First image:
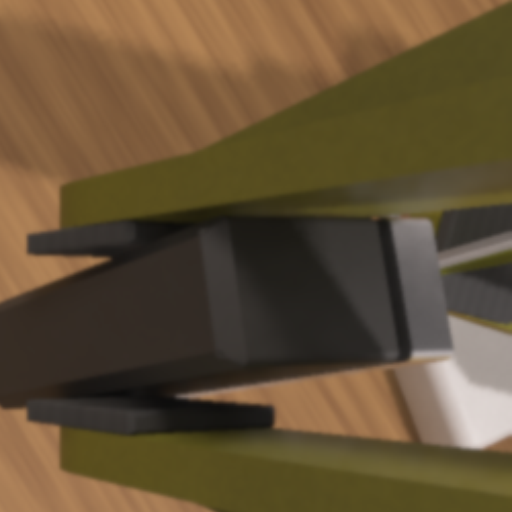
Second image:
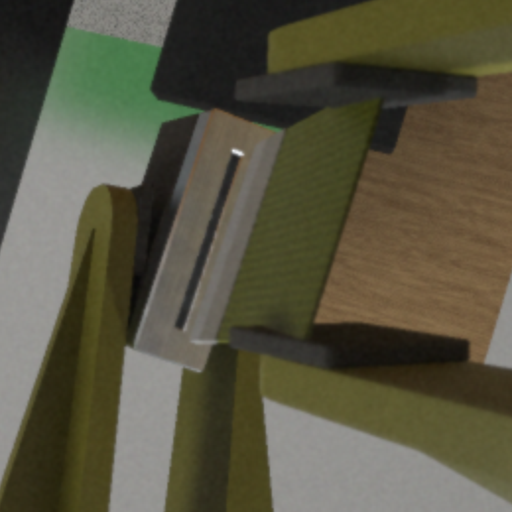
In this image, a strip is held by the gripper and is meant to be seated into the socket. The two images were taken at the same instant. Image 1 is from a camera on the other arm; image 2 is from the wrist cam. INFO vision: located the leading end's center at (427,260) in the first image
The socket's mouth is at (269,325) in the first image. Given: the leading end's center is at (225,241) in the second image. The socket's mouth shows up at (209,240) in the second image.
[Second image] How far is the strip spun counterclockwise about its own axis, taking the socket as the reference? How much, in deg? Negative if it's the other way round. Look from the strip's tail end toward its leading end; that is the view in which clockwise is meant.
-3
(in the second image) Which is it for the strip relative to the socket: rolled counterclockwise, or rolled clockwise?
clockwise
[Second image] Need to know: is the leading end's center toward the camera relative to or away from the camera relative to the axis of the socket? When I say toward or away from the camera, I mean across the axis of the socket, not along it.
toward
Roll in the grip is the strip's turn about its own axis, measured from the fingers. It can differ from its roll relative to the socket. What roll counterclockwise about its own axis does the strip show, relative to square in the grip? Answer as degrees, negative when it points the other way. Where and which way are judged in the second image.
-21
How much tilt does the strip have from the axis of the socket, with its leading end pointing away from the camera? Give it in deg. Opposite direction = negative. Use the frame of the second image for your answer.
5
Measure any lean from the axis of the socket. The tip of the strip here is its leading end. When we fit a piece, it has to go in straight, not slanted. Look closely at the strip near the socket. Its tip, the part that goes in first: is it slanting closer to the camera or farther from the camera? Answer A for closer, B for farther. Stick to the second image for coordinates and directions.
B
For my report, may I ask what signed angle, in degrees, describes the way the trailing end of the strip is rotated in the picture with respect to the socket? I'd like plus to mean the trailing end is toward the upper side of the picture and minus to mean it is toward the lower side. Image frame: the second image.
+8°
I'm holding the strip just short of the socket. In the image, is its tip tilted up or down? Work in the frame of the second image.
Down
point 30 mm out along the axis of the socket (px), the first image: (478,320)
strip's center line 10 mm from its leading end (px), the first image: (482,252)
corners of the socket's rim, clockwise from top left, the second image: (233,151), (241,155), (184,329), (175,327)
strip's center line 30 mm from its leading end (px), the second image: (326,211)
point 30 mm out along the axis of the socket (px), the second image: (304,246)
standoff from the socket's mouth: 21.5 mm
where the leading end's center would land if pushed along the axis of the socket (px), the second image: (167,238)
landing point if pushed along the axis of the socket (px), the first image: (274,260)
